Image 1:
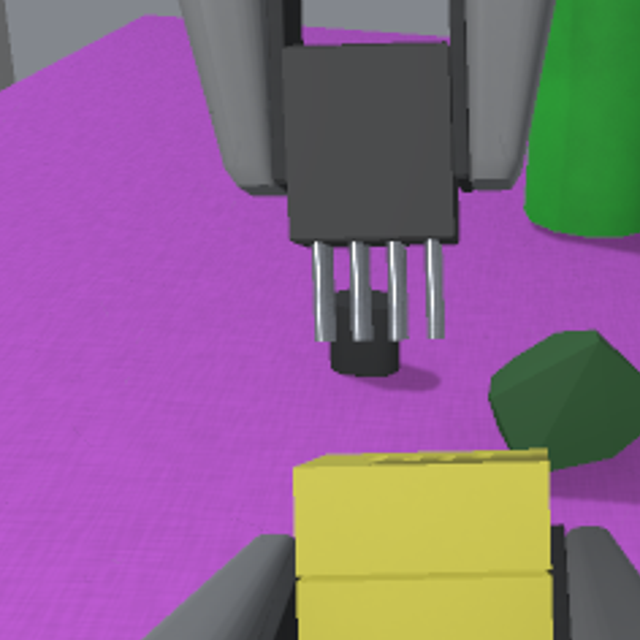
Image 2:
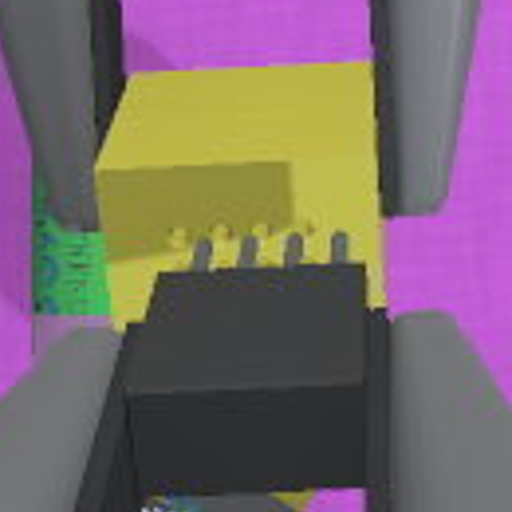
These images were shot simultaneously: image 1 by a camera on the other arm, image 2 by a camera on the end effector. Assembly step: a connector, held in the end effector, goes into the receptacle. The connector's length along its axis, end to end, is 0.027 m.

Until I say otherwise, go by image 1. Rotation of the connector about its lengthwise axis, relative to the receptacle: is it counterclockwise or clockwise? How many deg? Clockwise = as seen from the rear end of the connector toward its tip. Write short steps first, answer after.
Across its tip, its midline runs from (320, 341) to (441, 338)
Matched to the receptacle, that would run from (320, 341) to (441, 338)
So it's rolled about 0°
Answer: 0°
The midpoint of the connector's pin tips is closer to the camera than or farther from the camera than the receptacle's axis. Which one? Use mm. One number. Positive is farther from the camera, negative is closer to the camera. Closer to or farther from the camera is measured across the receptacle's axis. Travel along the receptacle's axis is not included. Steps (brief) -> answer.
Image 1: tip at (381, 340), receptacle at (429, 457)
Image 2: tip at (274, 262), receptacle at (242, 251)
Let g be the gap along the axis, d the offset away from image 1's camera, and s the offset to the right in image 1
s ≈ -4.3 mm
In image 1 it looks 11.3 mm out along the axis: 1.0 g + 0.07 d = 11.3
In image 2 it looks 0.4 mm out along the axis: 0.45 g + 0.84 d + 0.31 s = 0.4
Solving: g = 11.6 mm, d = -4.1 mm
Answer: -4.1
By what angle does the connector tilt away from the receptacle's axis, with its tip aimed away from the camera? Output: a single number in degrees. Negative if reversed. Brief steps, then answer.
If it were straight, the connector would be seen about 92° from end-on
It's seen about 90° from end-on
Its rear end leans 92 - 90 = 2° closer to the camera, so its tip points farther from the camera
Answer: 2
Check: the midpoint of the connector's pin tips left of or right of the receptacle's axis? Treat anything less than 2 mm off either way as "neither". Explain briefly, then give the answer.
Tip at (381, 340), receptacle at (429, 457)
Gap along the axis ≈ 11.6 mm
Pushed straight in, it lands at (384, 462)
Its miss has a component of 44.6 px left
Scale that way ≈ 10.33 px/mm
Offset = 44.6 / 10.33 = 4.3 mm
Answer: Left
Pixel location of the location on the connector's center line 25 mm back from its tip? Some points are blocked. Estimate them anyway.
(372, 71)
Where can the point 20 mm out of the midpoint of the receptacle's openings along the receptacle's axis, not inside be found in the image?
(423, 255)
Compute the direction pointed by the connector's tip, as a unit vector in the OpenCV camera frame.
[0.02, 1.00, 0.08]
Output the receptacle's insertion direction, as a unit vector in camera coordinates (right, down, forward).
[0.03, 1.00, 0.04]
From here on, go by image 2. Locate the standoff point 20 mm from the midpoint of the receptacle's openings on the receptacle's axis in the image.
(222, 373)
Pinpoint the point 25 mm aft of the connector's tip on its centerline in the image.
(250, 428)
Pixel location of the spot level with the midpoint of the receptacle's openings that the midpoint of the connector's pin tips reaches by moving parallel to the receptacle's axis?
(282, 199)
